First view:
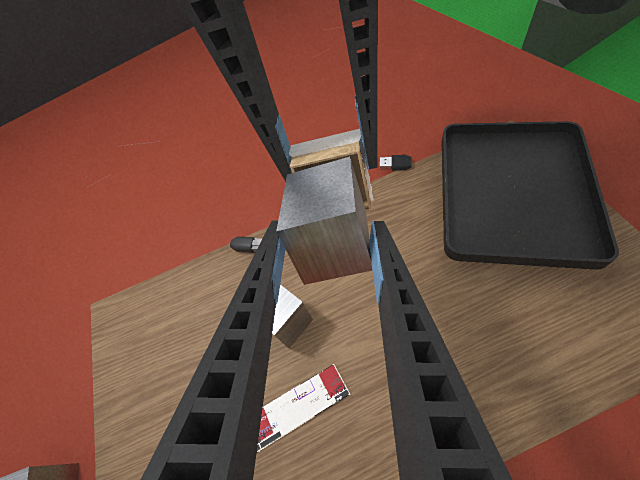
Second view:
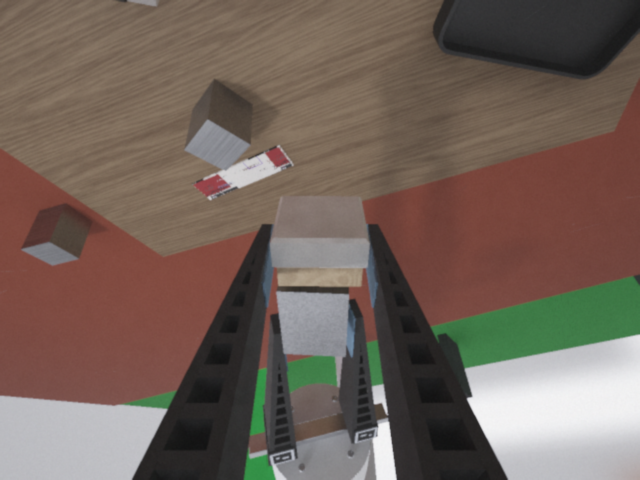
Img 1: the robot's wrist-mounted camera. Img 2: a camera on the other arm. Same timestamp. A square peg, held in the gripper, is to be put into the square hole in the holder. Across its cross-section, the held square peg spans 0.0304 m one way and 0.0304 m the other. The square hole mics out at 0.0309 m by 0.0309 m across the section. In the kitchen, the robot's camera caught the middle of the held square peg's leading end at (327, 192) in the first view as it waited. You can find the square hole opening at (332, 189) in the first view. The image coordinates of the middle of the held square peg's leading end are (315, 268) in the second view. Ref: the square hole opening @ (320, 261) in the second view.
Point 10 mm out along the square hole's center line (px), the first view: (332, 199)
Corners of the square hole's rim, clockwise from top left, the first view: (293, 168), (357, 153), (369, 208), (311, 220)
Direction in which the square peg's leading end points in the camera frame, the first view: [0.02, -0.64, 0.77]
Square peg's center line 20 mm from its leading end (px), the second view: (316, 299)
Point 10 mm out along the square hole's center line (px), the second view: (320, 278)
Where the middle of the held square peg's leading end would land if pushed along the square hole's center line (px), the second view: (315, 262)
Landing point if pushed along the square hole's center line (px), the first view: (327, 189)
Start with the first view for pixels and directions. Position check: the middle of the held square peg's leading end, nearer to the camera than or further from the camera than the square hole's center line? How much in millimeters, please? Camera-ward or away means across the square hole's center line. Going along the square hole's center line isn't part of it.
0.0 mm
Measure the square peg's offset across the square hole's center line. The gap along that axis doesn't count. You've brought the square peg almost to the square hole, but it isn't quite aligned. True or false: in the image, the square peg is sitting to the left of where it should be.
True
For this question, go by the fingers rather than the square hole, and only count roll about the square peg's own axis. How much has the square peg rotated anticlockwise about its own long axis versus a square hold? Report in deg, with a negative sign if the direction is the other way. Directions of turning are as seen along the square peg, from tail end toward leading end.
17.5
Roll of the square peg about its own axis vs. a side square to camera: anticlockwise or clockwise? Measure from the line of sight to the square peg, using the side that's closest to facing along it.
Anticlockwise
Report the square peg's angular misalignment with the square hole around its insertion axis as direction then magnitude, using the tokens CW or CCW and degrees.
CCW 3.1
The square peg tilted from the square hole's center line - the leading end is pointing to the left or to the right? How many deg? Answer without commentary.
1.3 degrees left
